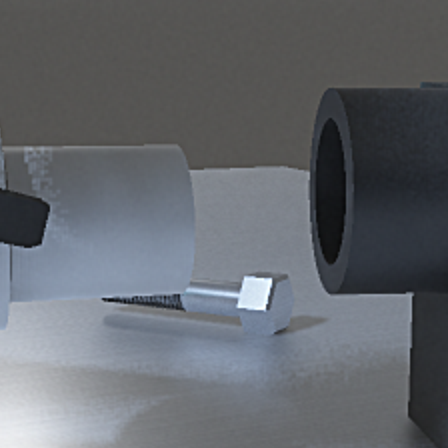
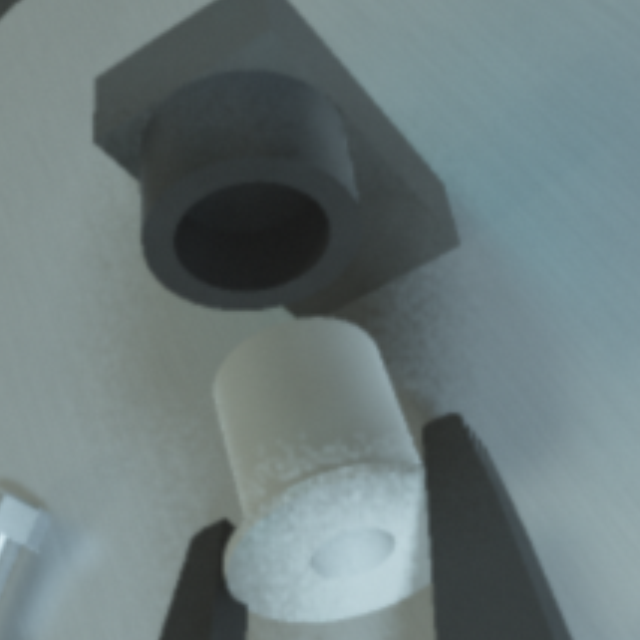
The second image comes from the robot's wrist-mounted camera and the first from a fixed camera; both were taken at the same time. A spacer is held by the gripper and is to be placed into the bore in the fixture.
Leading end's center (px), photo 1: (177, 219)
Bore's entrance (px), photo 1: (329, 192)
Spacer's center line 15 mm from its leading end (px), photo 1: (95, 222)
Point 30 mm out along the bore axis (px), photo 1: (169, 193)
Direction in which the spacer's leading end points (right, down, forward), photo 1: [0.95, -0.05, 0.30]
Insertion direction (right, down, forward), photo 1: [0.99, -0.02, 0.17]
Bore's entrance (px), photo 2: (252, 239)
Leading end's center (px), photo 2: (297, 378)
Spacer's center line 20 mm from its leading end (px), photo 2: (328, 477)
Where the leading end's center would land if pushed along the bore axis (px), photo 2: (278, 246)
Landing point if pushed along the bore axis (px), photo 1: (331, 218)
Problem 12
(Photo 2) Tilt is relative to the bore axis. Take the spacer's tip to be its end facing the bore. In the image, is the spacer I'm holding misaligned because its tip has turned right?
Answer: No
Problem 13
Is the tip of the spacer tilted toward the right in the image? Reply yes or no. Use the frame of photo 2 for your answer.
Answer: no
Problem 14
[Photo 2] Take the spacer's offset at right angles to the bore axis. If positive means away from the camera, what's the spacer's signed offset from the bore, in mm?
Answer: +2.7 mm
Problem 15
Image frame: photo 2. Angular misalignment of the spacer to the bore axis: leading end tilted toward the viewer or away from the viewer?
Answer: Away
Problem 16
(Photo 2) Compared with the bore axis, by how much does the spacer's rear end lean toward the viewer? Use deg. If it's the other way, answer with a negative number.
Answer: 4.0
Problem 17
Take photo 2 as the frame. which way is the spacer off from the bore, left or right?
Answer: right
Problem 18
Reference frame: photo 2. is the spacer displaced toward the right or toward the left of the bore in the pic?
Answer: toward the right
